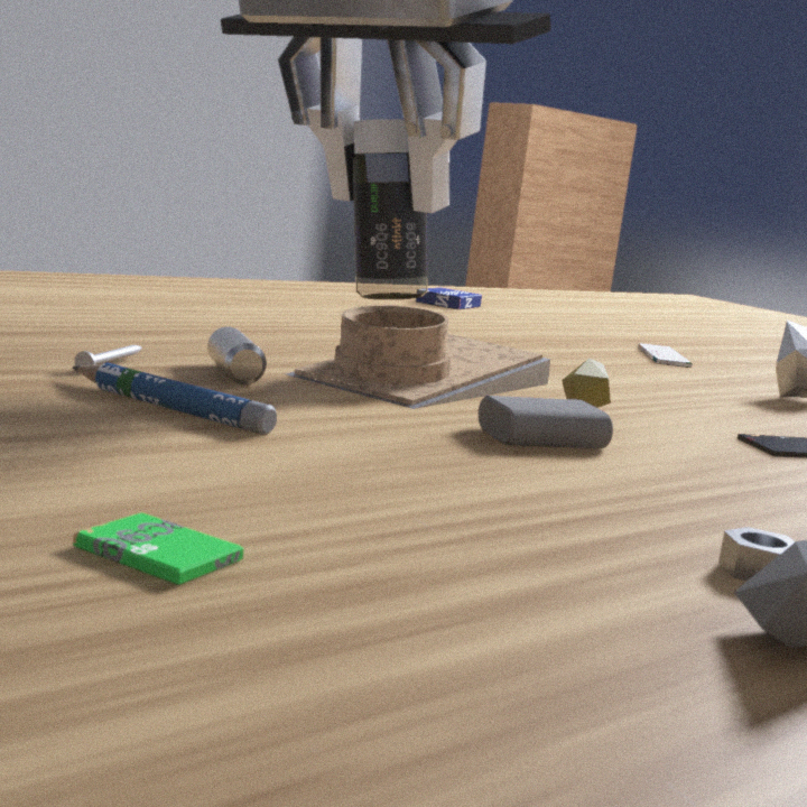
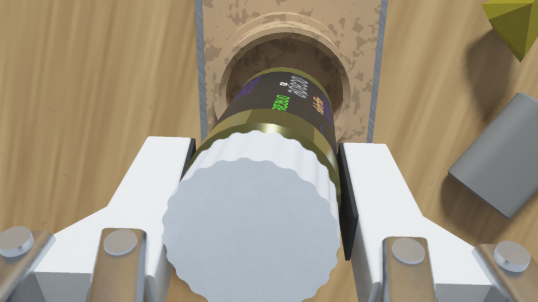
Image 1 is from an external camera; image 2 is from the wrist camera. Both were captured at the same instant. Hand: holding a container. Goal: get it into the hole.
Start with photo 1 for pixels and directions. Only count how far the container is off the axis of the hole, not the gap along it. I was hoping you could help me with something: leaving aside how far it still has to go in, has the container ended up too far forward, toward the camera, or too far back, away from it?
forward
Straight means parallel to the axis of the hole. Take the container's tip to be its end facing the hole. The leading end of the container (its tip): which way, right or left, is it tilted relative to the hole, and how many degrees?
Right, 3.8°
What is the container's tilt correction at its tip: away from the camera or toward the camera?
The tip needs 4.8° away from the camera.
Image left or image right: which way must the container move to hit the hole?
Image right
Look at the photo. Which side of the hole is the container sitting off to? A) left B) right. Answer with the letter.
A
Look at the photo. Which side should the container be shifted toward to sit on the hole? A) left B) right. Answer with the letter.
B
